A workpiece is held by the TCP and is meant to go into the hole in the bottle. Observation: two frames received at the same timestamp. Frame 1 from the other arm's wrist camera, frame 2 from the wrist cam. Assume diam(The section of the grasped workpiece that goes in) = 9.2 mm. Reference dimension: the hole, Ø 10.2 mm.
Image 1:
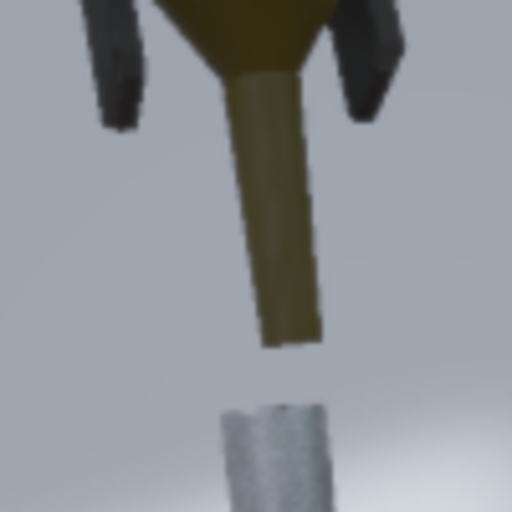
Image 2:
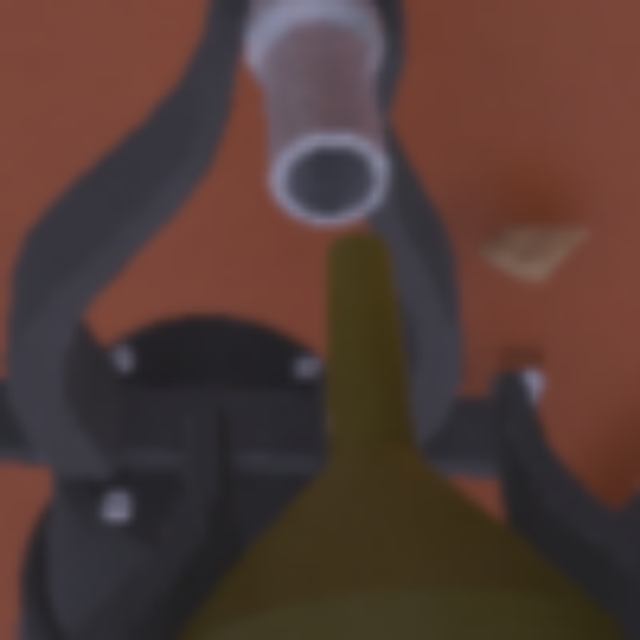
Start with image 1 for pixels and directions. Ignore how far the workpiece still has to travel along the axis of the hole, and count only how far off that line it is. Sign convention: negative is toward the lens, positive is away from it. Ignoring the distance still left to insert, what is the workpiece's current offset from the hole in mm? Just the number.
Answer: -5
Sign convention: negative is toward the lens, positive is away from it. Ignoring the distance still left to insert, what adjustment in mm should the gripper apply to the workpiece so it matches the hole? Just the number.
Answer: 5
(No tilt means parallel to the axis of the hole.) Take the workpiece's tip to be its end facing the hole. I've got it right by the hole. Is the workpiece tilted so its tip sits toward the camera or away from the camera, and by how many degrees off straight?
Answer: Tip away from the camera, 5°
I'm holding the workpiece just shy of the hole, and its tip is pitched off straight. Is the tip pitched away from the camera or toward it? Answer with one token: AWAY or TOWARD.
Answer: AWAY
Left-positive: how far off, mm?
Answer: -3 mm
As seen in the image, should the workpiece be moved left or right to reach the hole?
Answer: Left
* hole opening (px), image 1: (272, 406)
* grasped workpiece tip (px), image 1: (292, 344)
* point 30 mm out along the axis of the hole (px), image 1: (245, 155)
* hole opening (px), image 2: (331, 181)
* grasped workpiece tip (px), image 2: (358, 255)
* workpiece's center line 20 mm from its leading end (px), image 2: (368, 392)
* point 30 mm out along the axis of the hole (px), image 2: (352, 368)
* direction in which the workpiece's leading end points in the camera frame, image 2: [-0.11, -0.71, 0.69]
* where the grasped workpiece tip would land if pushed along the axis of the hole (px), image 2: (352, 215)
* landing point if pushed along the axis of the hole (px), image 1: (299, 403)
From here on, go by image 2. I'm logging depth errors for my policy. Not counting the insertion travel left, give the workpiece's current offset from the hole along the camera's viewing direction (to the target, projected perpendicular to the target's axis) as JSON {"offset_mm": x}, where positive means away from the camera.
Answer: {"offset_mm": 5}
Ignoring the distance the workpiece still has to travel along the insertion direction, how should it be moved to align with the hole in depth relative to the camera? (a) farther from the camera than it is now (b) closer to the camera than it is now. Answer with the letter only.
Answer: b
